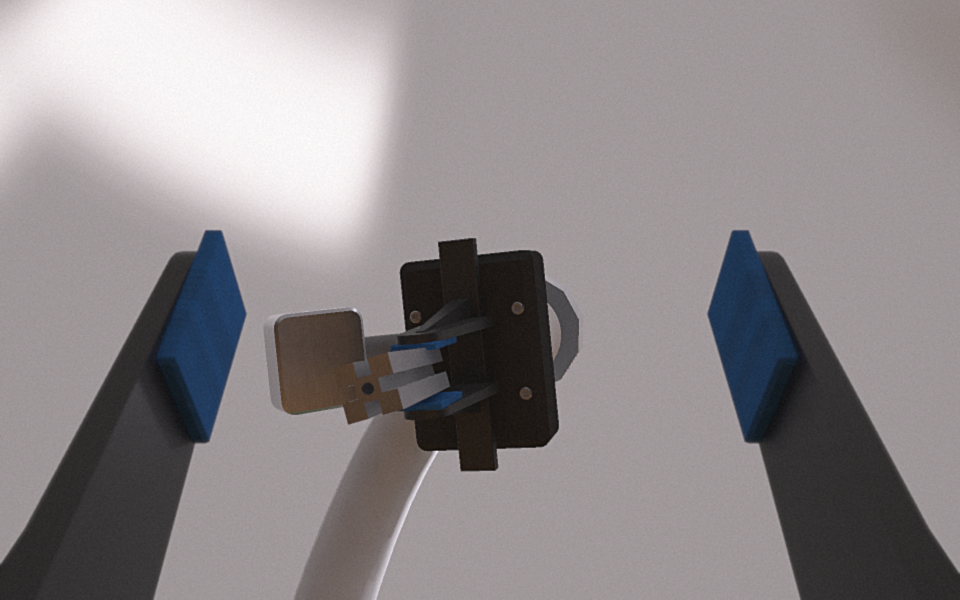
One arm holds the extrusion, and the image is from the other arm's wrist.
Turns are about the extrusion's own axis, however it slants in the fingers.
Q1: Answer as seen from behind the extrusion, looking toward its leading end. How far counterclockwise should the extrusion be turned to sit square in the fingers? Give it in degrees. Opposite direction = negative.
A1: 11

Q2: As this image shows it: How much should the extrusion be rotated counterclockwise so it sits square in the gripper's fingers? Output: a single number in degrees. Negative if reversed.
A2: -11

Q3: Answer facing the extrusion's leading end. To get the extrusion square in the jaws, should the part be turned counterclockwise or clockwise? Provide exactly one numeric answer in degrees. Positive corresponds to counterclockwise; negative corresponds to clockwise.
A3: -11
